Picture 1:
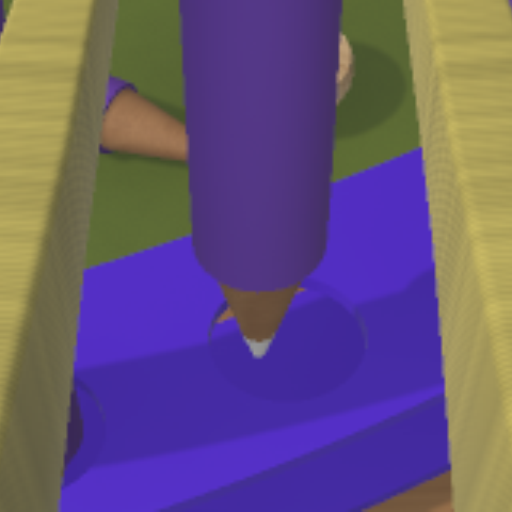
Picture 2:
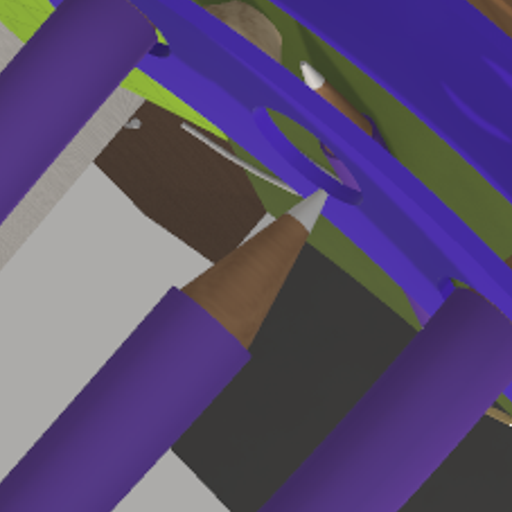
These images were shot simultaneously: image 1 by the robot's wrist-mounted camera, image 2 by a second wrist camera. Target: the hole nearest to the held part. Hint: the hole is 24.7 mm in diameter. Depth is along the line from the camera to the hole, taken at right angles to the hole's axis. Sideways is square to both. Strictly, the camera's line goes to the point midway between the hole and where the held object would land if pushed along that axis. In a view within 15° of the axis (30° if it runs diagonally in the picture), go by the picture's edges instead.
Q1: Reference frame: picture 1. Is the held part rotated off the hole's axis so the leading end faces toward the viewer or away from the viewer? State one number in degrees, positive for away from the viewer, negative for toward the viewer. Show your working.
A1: If it were straight, the held part would be seen about 31° from end-on
It's seen about 31° from end-on
Its rear end leans 31 - 31 = 0°
So: 0

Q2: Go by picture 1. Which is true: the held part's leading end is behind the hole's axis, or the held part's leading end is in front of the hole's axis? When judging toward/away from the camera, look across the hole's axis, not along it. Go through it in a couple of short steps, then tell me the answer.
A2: Picture 1: leading end at (258, 352), hole at (287, 337)
Picture 2: leading end at (324, 192), hole at (307, 156)
Let g be the gap along the axis, d the offset away from picture 1's camera, and s the offset to the right in picture 1
s ≈ -4.3 mm
In picture 1 it looks -2.6 mm out along the axis: 0.53 g + 0.85 d + 0.02 s = -2.6
In picture 2 it looks 2.8 mm out along the axis: 0.96 g + 0.26 d - 0.1 s = 2.8
Solving: g = 3.9 mm, d = -5.4 mm
So: in front

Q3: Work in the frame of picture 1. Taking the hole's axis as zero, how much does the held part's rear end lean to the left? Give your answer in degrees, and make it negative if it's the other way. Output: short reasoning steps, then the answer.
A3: Leading end at (258, 352)
50 mm back along its center line: (260, 148)
If it were straight, that would be at (260, 148)
The difference has a component of 0.3 px to the right
At about 8.15 px/mm, that's 0.3 / 8.15 = 0.0 mm
Its rear end leans asin(0.0 / 50) = 0° that way
So: 0
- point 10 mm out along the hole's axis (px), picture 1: (288, 303)
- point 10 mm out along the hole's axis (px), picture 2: (273, 196)
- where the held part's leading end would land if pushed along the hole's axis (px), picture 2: (337, 176)
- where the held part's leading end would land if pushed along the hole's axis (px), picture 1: (258, 365)

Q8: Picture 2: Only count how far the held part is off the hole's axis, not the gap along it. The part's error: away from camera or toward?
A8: Toward the camera.

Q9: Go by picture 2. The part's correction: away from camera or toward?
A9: Away from the camera.

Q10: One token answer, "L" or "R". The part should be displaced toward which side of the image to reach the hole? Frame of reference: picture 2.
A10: L

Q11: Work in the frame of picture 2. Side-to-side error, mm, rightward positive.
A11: 6.1 mm
